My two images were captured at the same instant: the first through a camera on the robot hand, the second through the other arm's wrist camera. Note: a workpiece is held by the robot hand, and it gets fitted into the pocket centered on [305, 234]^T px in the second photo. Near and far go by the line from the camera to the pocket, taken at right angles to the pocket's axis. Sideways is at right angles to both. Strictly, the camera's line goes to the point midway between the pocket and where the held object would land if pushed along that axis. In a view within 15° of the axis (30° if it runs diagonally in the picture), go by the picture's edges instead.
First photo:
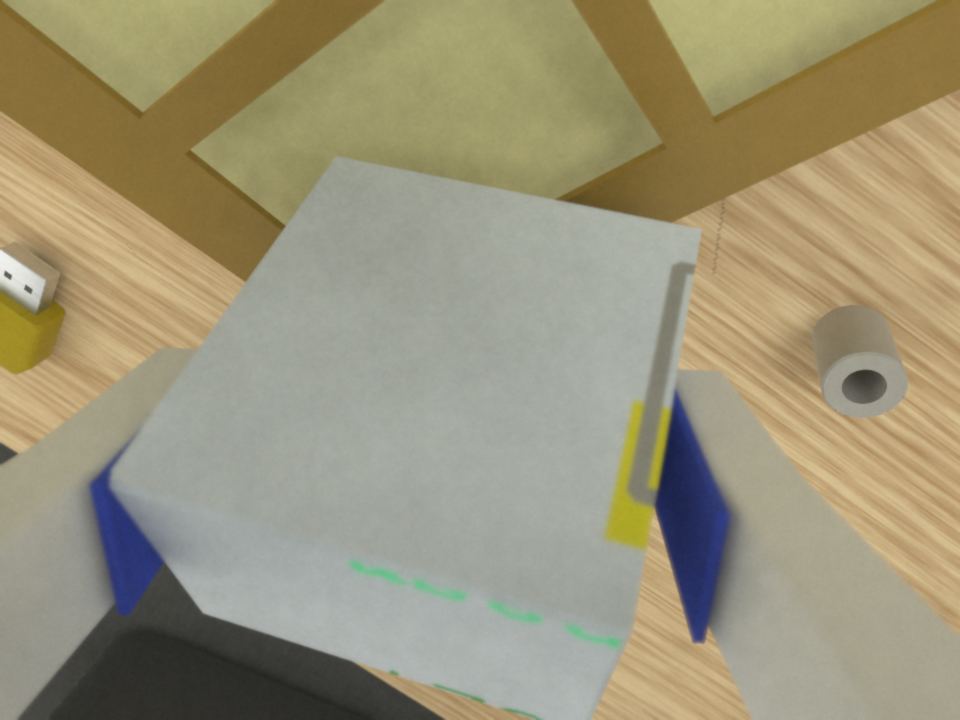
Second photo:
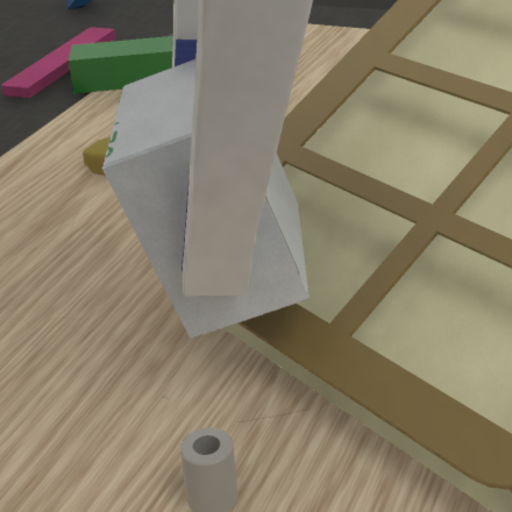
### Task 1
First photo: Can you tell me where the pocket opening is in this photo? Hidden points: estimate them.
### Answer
(423, 151)
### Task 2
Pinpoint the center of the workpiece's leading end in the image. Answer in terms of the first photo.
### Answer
(507, 277)
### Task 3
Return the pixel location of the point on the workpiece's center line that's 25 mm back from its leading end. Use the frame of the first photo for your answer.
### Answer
(455, 407)
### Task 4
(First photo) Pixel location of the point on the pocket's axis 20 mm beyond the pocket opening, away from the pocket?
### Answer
(413, 254)
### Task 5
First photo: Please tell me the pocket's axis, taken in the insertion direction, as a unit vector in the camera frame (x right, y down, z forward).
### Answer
[0.01, -0.80, 0.60]
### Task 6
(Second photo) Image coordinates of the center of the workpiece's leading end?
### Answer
(248, 267)
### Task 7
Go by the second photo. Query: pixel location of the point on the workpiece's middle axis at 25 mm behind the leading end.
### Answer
(214, 194)
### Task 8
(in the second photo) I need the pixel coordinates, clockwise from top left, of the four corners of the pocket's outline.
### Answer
(284, 160), (417, 221), (329, 323), (203, 246)
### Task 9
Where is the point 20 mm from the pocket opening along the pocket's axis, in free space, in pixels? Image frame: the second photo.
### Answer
(279, 191)
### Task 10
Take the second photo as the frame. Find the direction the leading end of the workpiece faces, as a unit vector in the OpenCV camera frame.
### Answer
[0.36, 0.83, 0.43]
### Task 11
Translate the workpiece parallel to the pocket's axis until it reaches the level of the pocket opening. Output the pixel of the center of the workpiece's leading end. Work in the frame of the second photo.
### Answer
(260, 285)
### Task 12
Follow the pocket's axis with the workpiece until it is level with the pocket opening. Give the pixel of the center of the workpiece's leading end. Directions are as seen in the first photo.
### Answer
(507, 236)
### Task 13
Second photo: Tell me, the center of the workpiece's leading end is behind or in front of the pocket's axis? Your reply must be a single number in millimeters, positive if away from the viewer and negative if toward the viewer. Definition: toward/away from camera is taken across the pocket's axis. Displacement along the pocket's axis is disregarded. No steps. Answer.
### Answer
-7.6
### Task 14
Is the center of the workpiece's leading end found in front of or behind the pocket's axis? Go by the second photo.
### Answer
In front
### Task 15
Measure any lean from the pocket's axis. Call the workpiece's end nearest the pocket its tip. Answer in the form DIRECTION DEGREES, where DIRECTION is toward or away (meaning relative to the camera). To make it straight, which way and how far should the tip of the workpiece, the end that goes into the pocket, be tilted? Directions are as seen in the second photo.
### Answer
away 14.7
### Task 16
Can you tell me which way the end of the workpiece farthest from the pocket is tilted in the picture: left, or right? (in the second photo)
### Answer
Right
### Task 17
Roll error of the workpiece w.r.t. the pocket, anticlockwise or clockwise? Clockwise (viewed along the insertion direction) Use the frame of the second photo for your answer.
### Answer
Clockwise
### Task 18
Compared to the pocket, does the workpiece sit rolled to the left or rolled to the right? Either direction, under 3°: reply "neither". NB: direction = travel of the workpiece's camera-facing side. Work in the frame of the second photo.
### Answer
Left
